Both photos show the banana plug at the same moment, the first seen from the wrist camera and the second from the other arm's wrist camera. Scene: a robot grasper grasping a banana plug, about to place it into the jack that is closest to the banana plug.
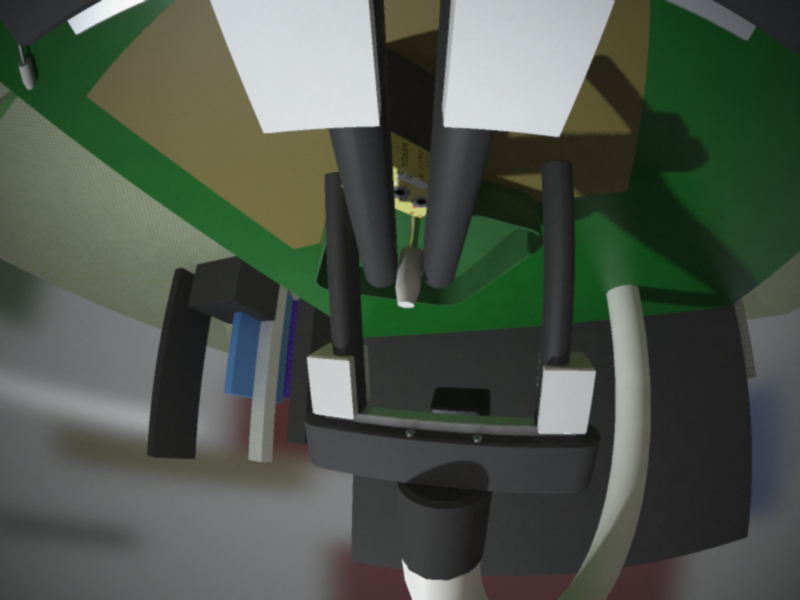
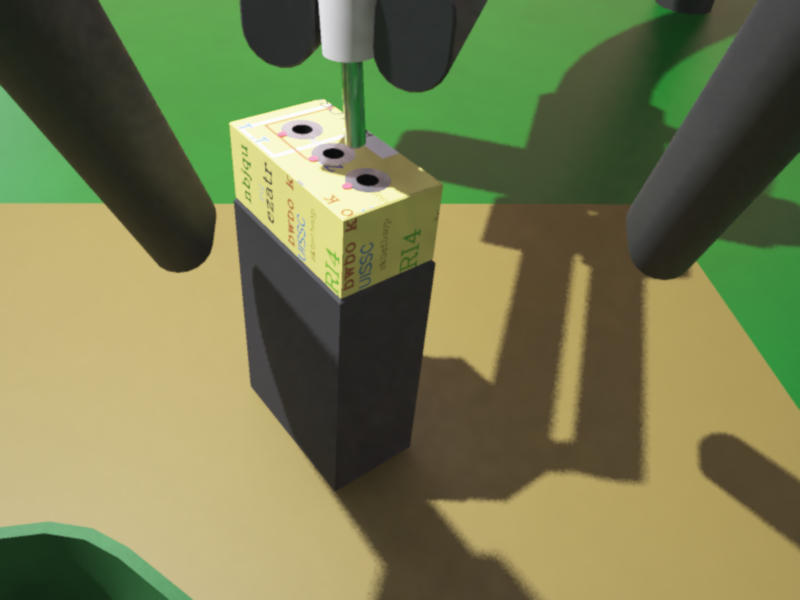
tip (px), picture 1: (416, 217)
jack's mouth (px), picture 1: (421, 201)
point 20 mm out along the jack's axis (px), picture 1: (421, 239)
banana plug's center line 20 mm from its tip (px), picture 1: (411, 256)
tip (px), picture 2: (355, 145)
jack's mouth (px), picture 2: (367, 180)
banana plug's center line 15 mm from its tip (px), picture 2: (352, 68)
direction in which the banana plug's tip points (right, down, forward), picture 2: [0.01, 0.78, 0.63]
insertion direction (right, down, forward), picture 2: [-0.08, 0.75, 0.65]
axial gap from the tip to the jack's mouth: 7.9 mm
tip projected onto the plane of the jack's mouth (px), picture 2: (354, 181)
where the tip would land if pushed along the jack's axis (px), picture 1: (416, 203)
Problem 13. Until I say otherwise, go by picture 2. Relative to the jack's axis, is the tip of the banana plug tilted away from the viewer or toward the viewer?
toward
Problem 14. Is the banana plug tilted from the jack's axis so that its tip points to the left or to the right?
right
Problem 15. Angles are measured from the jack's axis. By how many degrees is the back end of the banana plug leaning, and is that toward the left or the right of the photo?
5°, toward the left.
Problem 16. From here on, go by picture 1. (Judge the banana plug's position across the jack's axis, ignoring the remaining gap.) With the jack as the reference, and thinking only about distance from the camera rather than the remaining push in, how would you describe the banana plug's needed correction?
Closer to the camera
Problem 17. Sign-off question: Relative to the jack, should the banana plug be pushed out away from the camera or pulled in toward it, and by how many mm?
In toward the camera, 1.2 mm
